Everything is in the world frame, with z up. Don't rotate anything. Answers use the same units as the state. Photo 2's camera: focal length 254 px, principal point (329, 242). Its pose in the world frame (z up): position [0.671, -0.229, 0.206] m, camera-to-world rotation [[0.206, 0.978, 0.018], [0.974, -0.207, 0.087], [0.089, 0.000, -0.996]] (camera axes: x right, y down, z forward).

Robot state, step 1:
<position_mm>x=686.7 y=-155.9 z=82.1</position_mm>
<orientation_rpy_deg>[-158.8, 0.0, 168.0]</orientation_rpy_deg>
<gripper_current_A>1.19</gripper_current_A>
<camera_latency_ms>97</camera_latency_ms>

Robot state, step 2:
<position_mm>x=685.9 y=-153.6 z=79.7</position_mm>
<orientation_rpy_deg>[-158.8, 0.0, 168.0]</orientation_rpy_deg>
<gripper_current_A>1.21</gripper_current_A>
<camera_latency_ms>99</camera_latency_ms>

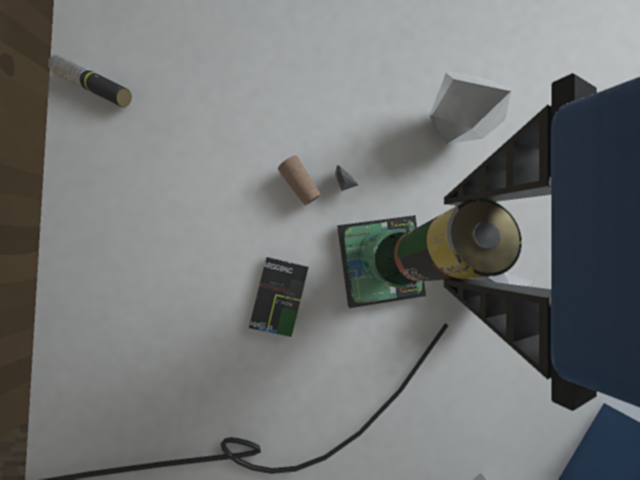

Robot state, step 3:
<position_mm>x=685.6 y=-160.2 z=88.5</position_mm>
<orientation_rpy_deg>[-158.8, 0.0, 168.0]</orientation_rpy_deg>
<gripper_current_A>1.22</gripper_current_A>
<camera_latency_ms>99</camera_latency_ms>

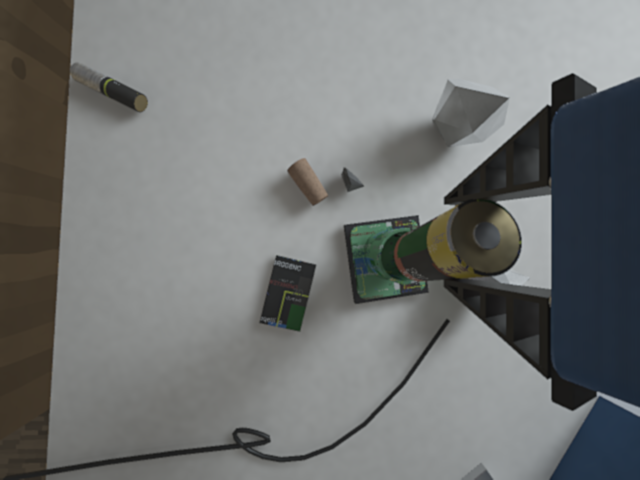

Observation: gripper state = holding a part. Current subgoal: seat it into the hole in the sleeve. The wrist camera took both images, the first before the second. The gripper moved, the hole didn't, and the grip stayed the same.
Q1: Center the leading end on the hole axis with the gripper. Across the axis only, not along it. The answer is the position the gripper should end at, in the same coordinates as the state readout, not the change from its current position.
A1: x=685.9 y=-164.3 z=88.5
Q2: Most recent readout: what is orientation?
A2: [-158.8, 0.0, 168.0]
